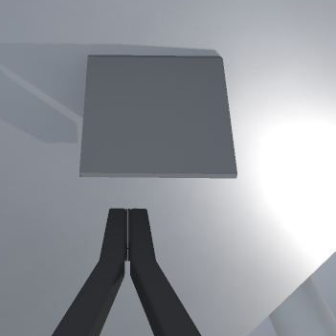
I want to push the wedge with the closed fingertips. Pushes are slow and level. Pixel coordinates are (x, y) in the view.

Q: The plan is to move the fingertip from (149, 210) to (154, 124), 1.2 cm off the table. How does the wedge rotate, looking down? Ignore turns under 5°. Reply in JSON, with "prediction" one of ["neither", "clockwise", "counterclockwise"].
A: {"prediction": "neither"}
